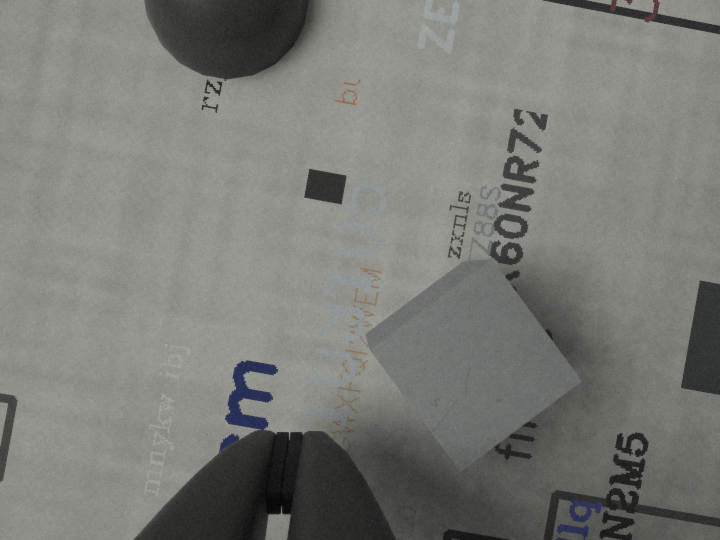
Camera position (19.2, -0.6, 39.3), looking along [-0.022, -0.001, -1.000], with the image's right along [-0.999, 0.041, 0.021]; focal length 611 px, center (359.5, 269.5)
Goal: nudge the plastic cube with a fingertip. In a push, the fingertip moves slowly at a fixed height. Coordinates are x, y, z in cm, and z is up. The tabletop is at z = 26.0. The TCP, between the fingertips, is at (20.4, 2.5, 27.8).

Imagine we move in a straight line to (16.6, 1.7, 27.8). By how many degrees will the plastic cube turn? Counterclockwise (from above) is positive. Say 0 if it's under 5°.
52
